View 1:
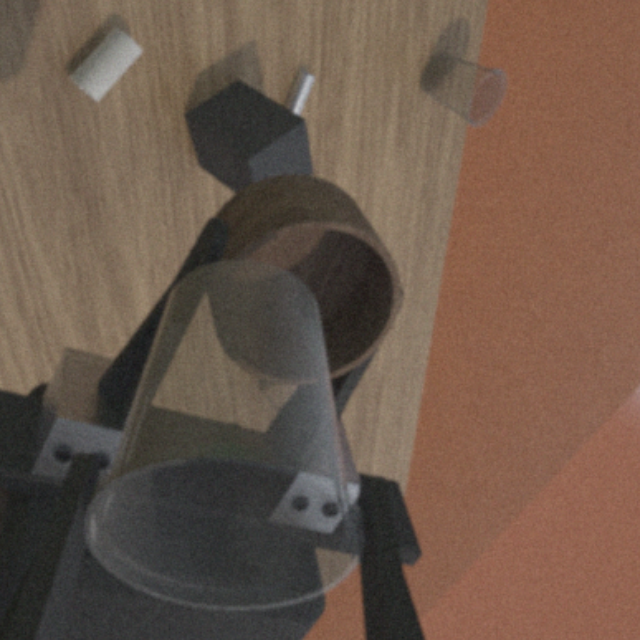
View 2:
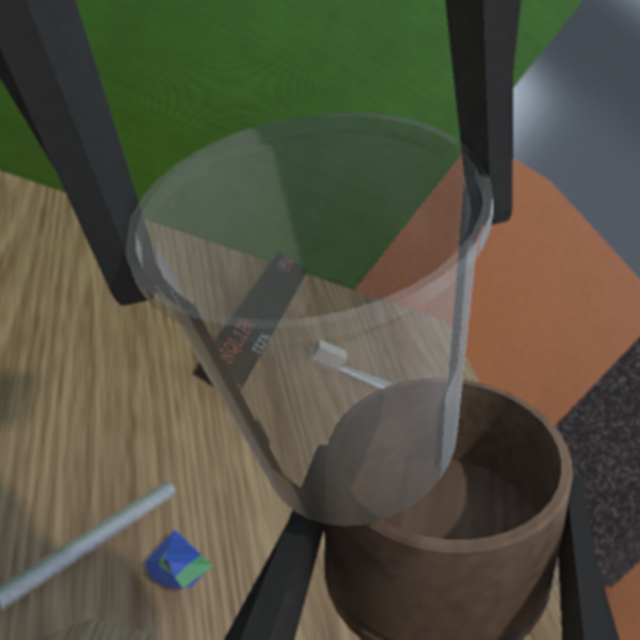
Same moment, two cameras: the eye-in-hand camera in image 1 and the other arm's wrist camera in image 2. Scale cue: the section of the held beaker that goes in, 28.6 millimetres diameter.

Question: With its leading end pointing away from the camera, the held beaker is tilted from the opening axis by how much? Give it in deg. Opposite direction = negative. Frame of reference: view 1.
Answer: -8

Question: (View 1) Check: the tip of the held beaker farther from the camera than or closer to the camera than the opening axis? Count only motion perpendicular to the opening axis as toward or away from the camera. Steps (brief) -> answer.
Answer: View 1: leading end at (242, 316), opening at (309, 307)
View 2: leading end at (361, 432), opening at (450, 448)
Let g be the gap along the axis, d the offset away from view 1's camera, and s the offset to the right in view 1
s ≈ -12.6 mm
In view 1 it looks -3.1 mm out along the axis: 0.59 g + 0.81 d + 0.06 s = -3.1
In view 2 it looks 0.9 mm out along the axis: 0.76 g - 0.49 d + 0.42 s = 0.9
Solving: g = 4.3 mm, d = -6.0 mm
Final answer: Closer

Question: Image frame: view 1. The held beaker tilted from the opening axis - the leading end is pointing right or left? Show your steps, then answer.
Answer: Leading end at (242, 316)
30 mm back along its center line: (231, 458)
If it were straight, that would be at (272, 428)
The difference has a component of 50.9 px left
At about 6.56 px/mm, that's 50.9 / 6.56 = 7.8 mm
Its tail end leans asin(7.8 / 30) = 15° that way, so its leading end points right
Final answer: Right
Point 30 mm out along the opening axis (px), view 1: (351, 409)
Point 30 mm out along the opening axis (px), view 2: (468, 277)
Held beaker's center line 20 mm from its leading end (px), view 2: (343, 340)
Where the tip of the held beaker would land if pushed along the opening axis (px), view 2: (360, 455)
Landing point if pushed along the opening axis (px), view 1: (239, 304)

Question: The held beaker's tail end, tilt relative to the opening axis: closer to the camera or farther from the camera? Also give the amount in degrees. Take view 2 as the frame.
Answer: 16 degrees closer

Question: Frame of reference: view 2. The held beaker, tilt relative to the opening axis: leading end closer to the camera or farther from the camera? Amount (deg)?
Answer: 16 degrees farther
